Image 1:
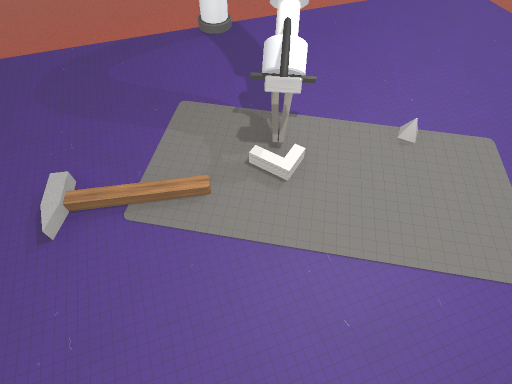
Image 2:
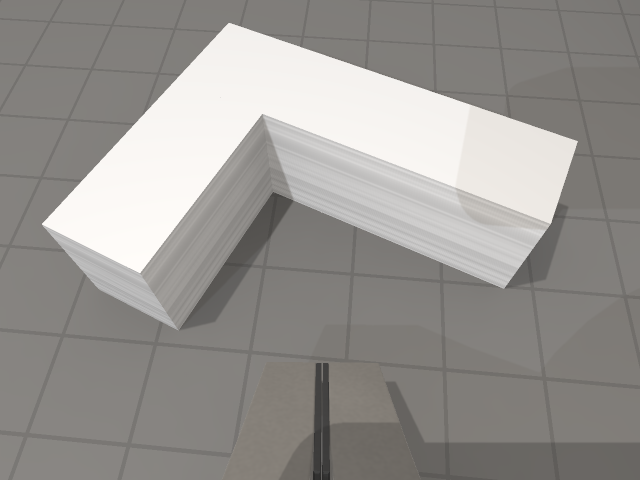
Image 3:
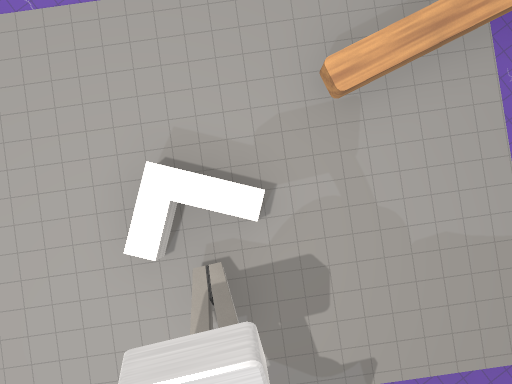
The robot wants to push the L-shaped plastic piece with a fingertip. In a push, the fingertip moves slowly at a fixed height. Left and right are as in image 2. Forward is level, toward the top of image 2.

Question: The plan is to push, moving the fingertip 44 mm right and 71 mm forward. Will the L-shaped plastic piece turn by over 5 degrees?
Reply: Yes

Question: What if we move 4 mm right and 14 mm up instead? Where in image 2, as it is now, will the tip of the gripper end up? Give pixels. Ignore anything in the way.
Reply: (351, 366)

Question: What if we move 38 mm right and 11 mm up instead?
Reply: (564, 371)

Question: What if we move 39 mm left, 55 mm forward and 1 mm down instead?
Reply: (153, 149)

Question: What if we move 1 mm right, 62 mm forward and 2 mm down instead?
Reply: (323, 132)
